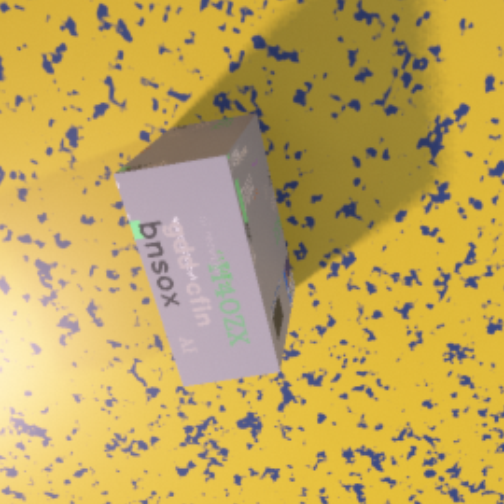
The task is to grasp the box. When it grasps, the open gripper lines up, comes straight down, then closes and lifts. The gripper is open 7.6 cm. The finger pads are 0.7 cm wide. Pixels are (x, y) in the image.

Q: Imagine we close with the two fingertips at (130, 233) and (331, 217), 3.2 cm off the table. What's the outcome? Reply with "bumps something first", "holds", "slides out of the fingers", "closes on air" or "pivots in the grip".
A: holds
